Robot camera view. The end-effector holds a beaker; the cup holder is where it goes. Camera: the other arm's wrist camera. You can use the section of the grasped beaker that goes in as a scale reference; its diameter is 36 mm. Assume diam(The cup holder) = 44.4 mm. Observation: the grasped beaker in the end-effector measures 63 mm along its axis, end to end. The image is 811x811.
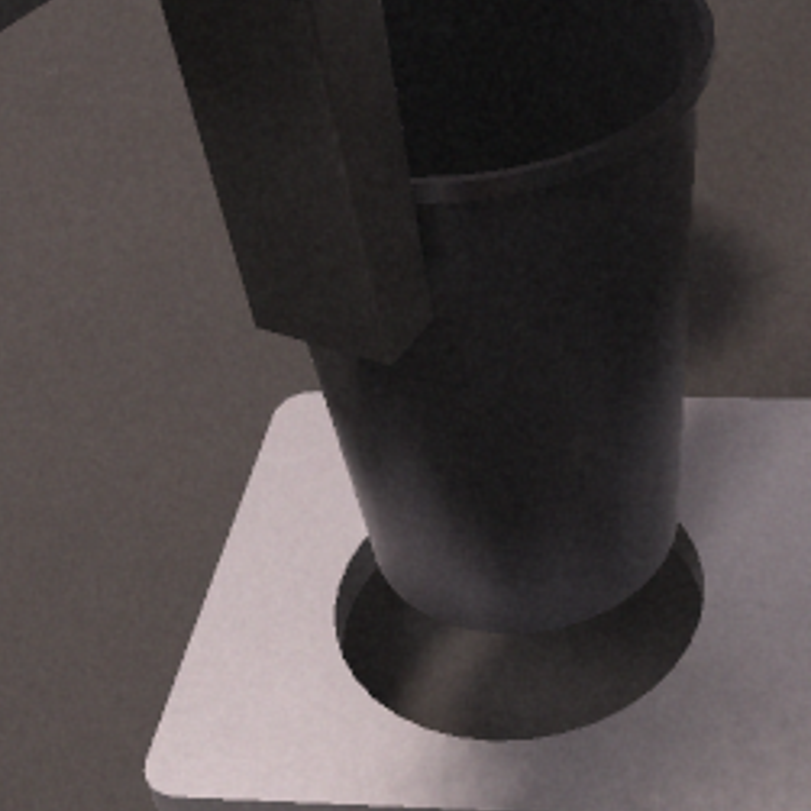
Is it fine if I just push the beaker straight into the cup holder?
Yes. It's lined up and straight, so guide it straight in.

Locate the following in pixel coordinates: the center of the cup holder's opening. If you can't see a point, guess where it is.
(519, 591)

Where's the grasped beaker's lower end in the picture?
(525, 517)

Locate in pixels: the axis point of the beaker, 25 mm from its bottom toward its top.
(503, 352)

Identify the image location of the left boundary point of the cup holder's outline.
(334, 618)

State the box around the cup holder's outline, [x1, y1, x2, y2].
[335, 465, 703, 740]

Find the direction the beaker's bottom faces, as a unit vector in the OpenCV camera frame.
[0.07, 0.78, 0.62]

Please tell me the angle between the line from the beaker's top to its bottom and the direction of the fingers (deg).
0

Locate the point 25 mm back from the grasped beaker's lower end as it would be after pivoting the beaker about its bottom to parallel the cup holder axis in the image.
(503, 352)

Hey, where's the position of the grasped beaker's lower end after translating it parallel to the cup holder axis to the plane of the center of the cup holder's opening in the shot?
(533, 577)

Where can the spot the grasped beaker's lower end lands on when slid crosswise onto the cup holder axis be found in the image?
(510, 531)
